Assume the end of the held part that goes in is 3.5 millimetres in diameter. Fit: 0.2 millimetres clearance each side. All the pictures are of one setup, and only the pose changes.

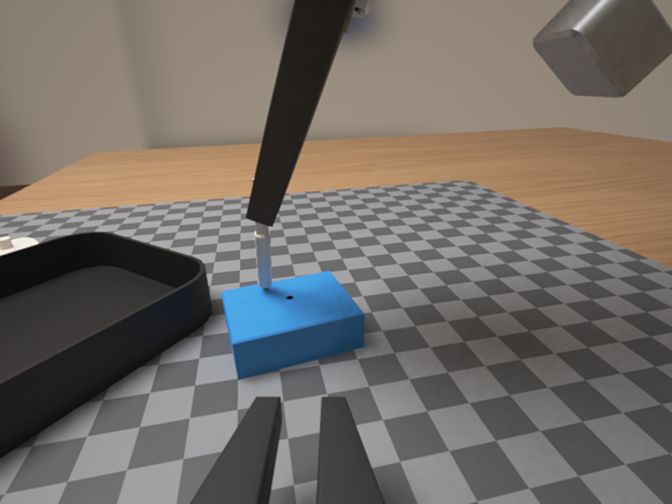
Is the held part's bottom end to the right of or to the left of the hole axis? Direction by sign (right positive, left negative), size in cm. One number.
-1.32
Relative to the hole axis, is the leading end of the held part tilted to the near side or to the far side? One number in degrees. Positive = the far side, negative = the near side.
21

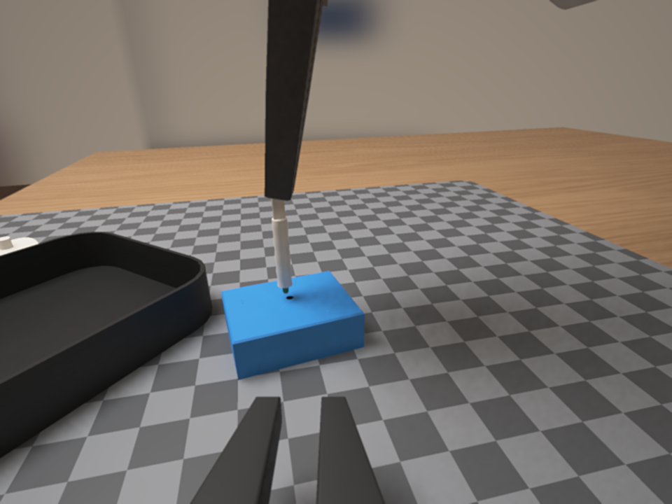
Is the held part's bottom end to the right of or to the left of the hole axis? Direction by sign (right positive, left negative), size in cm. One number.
-0.19
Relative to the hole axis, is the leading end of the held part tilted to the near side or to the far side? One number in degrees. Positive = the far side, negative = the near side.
0

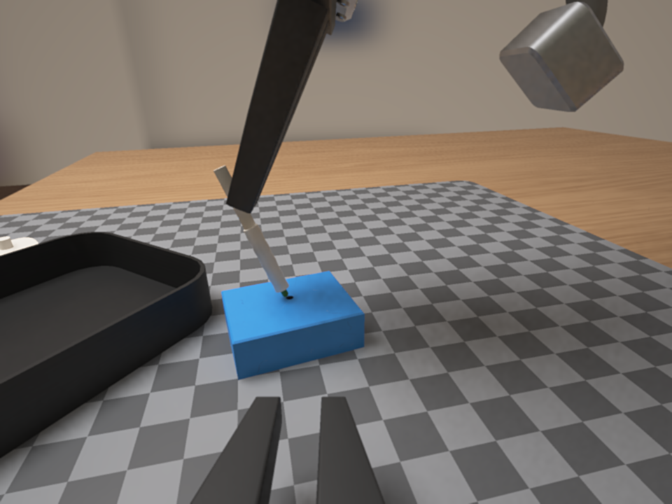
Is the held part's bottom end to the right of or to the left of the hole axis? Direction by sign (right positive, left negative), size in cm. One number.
-0.19
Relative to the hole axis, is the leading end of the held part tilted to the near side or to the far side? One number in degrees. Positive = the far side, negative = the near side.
-4

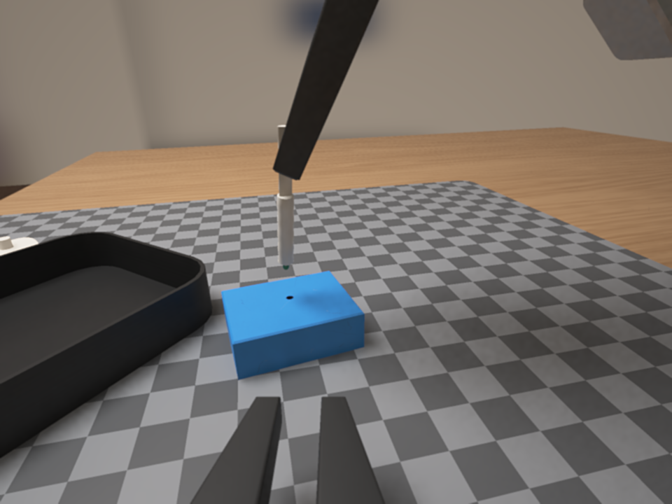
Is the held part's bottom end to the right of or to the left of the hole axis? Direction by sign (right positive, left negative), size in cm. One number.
-0.08
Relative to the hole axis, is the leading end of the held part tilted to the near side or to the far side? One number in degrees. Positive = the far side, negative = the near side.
11

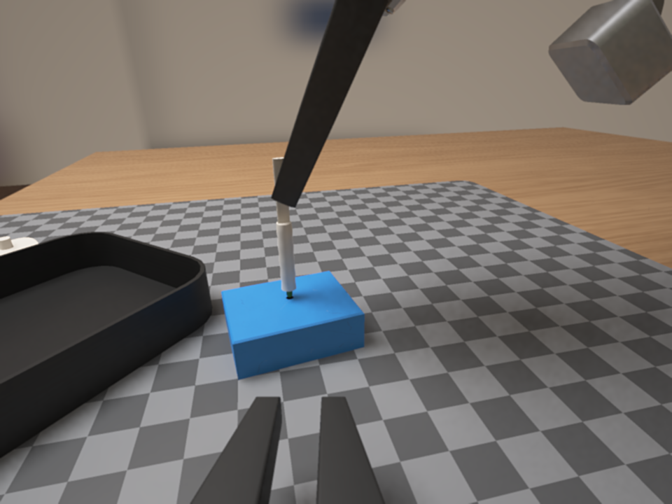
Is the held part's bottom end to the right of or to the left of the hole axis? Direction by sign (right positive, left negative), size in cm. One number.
0.00
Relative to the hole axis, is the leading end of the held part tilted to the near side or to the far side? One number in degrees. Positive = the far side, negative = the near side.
0

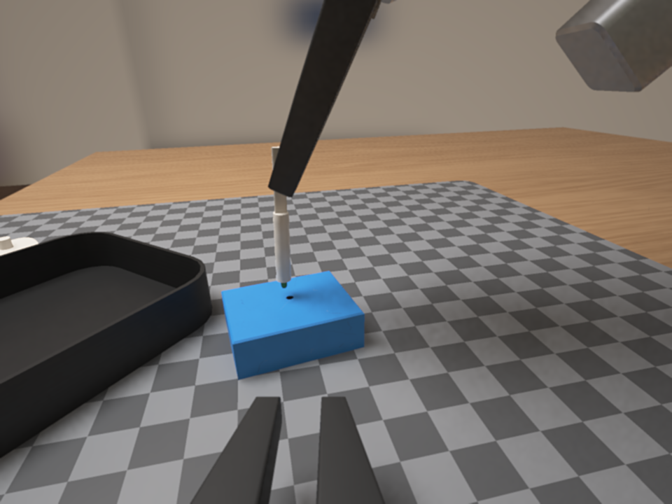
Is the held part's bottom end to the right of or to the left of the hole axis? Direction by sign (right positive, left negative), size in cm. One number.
-0.26
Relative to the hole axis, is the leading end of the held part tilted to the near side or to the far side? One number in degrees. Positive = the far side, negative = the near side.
0

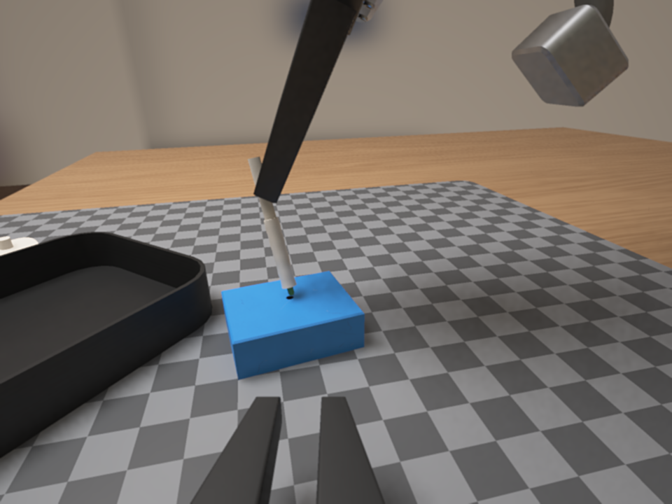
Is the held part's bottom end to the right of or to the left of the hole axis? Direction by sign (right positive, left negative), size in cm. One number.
0.12
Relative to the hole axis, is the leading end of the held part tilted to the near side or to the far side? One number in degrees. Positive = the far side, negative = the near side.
-14
